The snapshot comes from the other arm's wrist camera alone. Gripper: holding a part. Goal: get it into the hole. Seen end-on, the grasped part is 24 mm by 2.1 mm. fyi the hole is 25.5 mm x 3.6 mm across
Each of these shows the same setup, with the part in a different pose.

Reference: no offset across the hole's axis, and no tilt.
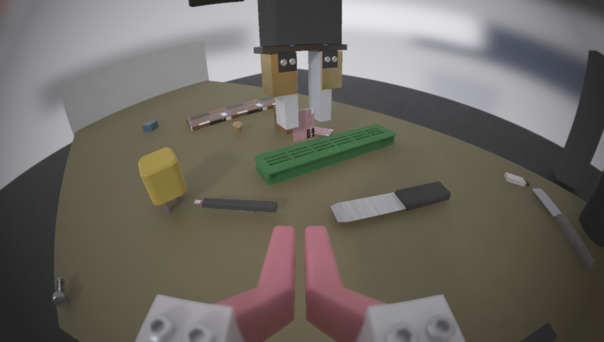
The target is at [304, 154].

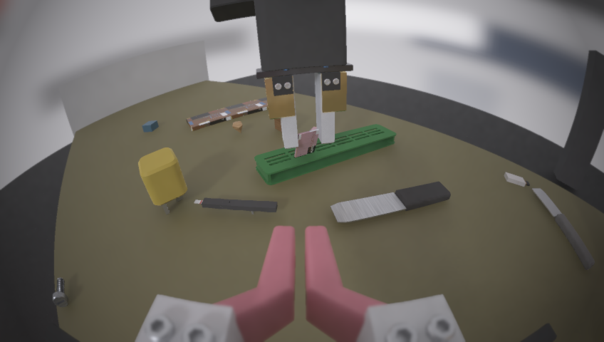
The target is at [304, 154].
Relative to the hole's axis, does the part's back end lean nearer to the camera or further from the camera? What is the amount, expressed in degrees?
16° nearer
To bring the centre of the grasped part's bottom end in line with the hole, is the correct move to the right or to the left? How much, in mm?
0.1 mm left
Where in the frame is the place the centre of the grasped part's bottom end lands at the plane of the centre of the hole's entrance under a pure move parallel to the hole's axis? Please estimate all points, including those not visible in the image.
[304, 154]
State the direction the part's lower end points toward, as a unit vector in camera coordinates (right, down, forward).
[-0.13, 0.63, 0.77]

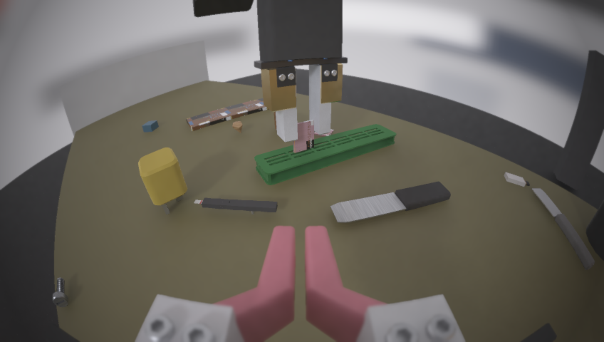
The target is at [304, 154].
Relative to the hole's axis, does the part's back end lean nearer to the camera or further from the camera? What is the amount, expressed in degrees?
0°
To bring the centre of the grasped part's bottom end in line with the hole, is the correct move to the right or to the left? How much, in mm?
0.4 mm right
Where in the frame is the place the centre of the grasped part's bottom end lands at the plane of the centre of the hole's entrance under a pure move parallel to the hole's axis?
[304, 154]
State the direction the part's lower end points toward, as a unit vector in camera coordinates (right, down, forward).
[0.02, 0.82, 0.57]

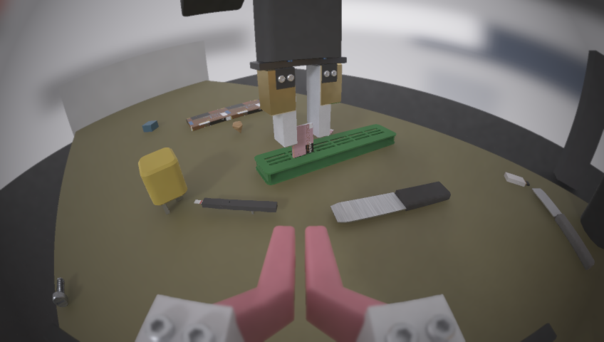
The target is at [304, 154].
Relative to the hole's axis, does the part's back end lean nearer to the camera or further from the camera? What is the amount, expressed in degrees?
2° further
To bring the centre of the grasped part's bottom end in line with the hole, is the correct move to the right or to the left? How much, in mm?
1.1 mm right
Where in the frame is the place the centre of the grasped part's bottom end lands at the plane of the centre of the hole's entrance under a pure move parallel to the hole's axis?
[303, 160]
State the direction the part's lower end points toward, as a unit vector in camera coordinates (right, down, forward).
[0.06, 0.83, 0.55]

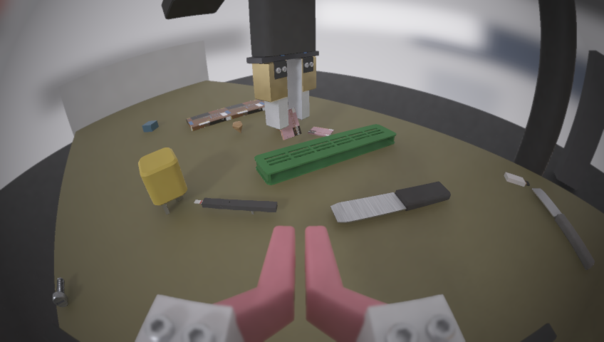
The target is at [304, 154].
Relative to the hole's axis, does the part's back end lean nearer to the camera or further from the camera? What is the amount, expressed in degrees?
14° further
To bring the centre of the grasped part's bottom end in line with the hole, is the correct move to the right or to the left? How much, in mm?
12.8 mm right
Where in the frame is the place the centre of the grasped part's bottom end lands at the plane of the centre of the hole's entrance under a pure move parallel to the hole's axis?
[292, 144]
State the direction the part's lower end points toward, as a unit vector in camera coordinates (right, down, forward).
[0.26, 0.90, 0.35]

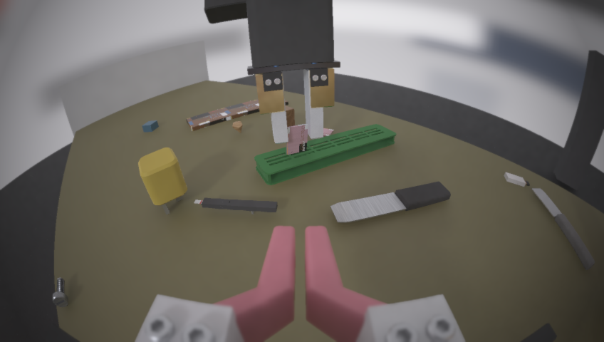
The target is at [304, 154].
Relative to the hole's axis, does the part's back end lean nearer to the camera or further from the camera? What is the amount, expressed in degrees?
1° nearer
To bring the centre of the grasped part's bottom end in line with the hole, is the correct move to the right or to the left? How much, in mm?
8.5 mm right
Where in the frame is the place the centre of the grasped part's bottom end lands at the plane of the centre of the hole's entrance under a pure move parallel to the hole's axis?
[296, 153]
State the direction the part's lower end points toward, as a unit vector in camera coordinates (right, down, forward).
[-0.04, 0.81, 0.59]

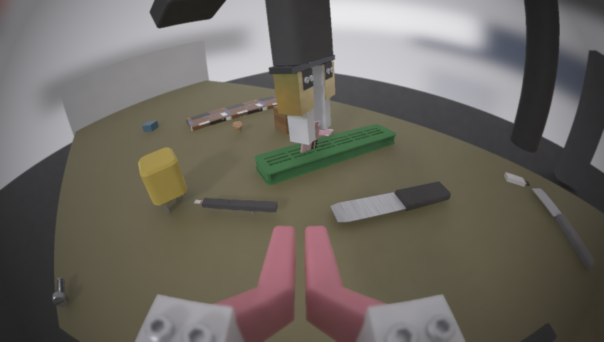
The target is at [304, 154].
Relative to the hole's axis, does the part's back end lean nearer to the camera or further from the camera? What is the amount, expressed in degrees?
2° further
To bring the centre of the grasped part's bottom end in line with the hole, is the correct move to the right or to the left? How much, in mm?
4.6 mm left
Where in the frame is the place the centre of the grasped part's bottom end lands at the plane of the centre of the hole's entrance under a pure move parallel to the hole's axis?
[308, 153]
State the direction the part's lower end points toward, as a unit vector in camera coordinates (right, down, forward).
[-0.13, 0.83, 0.54]

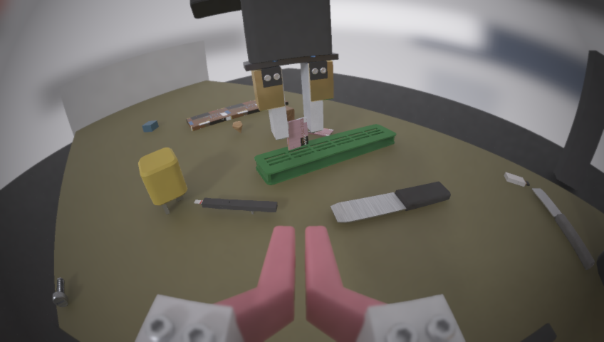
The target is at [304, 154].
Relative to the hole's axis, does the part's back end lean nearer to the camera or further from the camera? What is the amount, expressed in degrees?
3° nearer
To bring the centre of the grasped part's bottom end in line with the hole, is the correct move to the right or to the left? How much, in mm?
6.2 mm right
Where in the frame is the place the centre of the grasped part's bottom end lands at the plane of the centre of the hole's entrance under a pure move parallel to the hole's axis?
[298, 153]
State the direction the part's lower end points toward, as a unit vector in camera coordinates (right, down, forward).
[0.07, 0.79, 0.61]
